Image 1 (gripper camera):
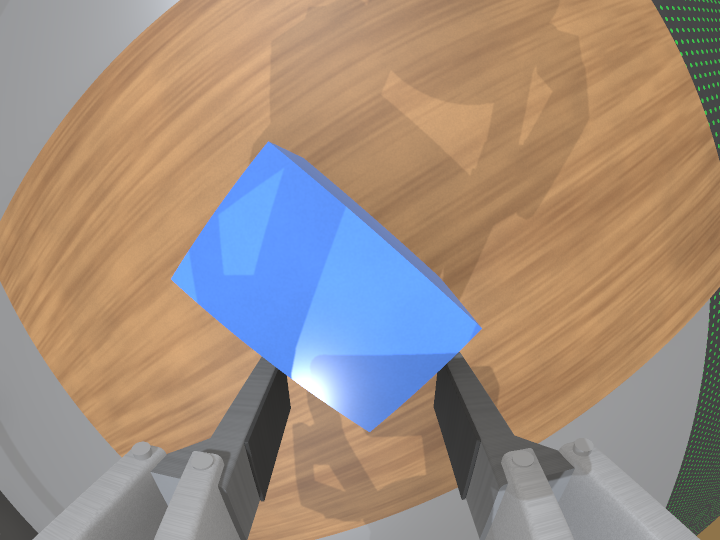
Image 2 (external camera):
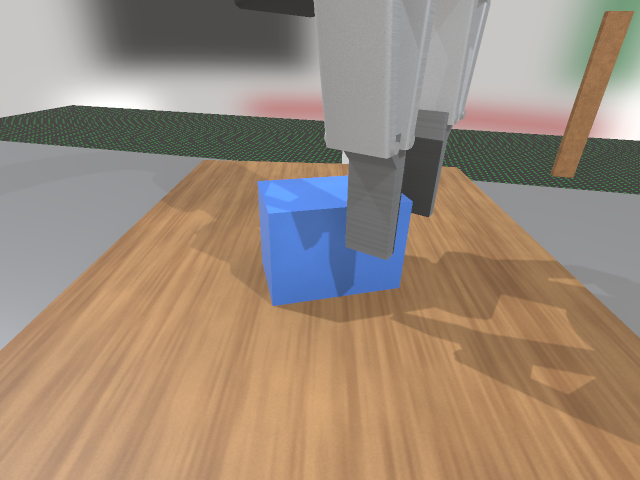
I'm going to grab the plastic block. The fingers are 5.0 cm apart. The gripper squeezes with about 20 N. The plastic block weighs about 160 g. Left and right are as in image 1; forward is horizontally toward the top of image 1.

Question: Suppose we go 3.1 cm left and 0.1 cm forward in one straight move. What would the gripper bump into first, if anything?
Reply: The plastic block
